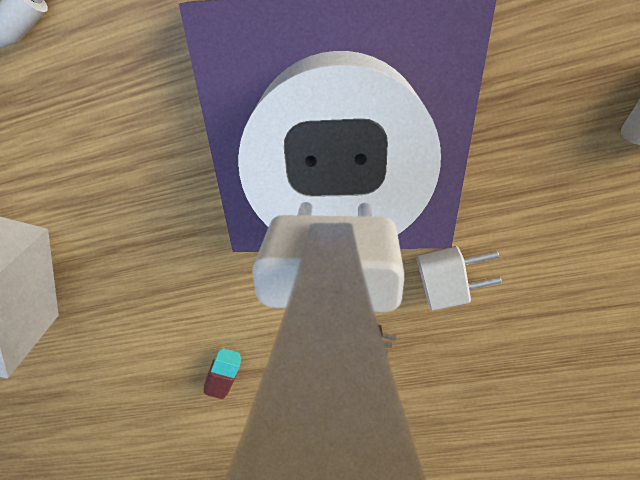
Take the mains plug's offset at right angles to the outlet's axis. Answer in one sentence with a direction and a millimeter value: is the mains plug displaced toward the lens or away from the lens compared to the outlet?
It is displaced 4.0 mm away from the lens.
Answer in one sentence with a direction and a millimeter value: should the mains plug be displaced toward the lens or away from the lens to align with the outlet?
It should be displaced 4.0 mm toward the lens.
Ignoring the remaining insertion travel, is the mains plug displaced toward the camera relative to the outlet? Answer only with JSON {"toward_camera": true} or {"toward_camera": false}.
{"toward_camera": false}
